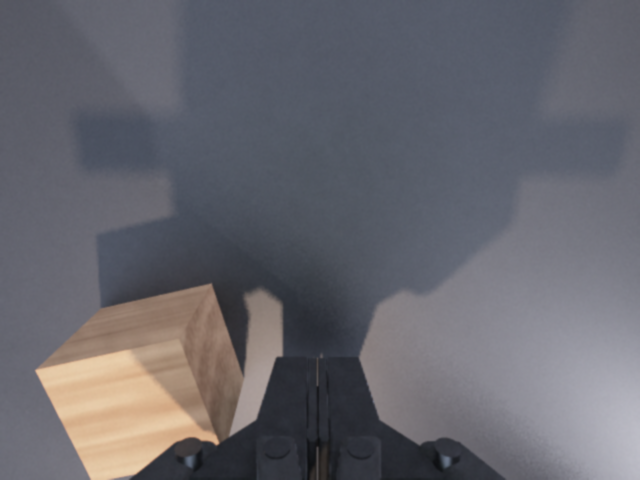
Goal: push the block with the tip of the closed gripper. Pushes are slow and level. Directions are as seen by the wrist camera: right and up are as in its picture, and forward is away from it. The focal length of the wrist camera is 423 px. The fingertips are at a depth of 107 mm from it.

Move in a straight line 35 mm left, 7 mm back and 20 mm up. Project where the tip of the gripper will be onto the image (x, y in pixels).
(171, 307)

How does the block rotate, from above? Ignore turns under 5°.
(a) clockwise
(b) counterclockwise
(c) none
b
